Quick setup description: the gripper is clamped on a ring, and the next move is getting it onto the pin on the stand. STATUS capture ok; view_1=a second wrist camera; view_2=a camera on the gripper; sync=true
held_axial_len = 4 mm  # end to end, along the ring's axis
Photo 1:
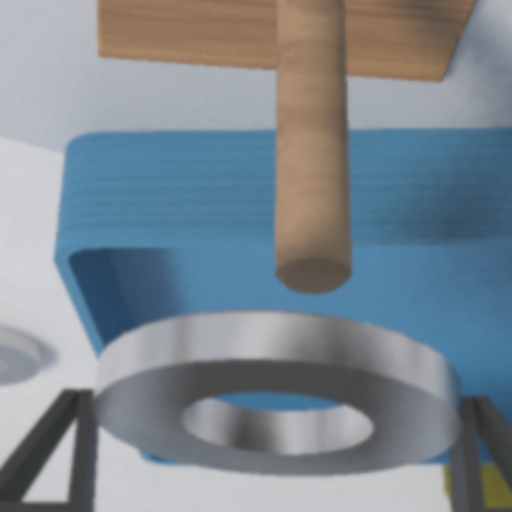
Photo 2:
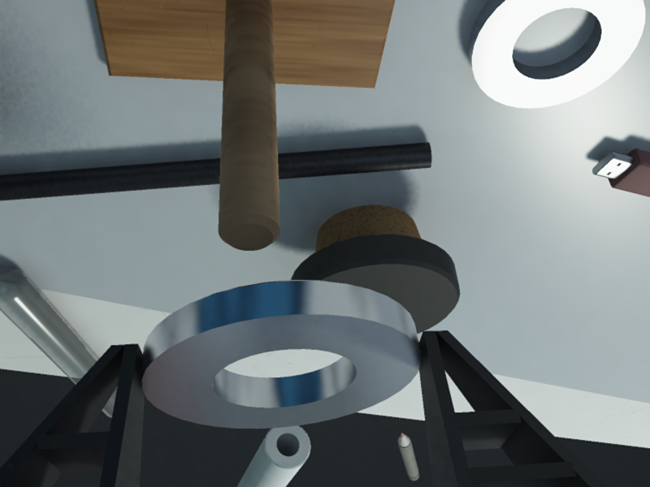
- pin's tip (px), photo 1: (313, 282)
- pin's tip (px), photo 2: (249, 237)
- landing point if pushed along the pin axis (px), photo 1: (279, 255)
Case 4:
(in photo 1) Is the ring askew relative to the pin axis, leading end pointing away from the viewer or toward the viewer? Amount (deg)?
0 degrees
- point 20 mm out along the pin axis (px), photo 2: (249, 380)
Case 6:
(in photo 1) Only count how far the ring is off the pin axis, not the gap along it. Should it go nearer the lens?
No
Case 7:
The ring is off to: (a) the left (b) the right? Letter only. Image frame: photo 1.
a
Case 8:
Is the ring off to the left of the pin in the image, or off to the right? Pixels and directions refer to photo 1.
It's off to the left.
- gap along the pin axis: 13 mm
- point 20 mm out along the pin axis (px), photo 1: (315, 470)
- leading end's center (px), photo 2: (282, 349)
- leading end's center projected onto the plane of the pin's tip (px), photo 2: (279, 262)
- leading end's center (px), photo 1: (279, 381)
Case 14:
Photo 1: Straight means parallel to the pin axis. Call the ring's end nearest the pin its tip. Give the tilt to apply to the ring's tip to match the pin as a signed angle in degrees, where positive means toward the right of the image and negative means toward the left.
-3°
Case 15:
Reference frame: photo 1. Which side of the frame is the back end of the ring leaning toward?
Left
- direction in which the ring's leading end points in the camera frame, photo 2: [-0.12, -0.82, 0.56]
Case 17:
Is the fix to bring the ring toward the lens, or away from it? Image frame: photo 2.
Toward the lens, 6 mm.
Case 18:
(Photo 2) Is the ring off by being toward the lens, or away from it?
Away from the lens, 6 mm.
